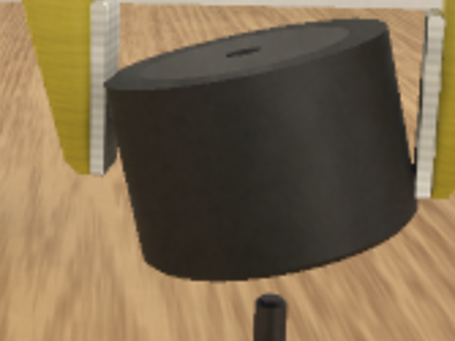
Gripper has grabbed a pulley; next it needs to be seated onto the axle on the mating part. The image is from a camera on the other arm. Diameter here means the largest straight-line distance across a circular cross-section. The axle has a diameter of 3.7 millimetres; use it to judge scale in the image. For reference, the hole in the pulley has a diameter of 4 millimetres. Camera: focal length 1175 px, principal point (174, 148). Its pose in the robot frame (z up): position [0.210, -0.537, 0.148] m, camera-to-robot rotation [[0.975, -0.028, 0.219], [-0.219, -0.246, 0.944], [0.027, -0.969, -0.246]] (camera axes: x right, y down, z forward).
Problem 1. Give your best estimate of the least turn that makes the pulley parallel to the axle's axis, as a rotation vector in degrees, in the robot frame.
[5, 13, 0]
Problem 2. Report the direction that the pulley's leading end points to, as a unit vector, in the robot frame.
[0.22, -0.08, -0.97]
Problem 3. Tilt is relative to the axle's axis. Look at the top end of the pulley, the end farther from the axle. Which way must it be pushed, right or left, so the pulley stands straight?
Right
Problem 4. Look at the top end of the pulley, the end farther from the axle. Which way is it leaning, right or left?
Left
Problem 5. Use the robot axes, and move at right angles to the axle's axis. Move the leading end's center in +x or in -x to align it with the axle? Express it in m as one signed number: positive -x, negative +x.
0.0007
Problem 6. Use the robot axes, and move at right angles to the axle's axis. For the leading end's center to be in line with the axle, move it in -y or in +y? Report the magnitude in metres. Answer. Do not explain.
-y, 0.0006 m
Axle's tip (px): (271, 297)
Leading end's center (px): (279, 231)
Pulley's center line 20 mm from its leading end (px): (244, 56)
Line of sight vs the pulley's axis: 73°
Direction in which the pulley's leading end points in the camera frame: [0.21, 0.95, 0.21]
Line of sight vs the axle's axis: 69°
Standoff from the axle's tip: 0.0076 m
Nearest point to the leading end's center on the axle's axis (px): (274, 233)
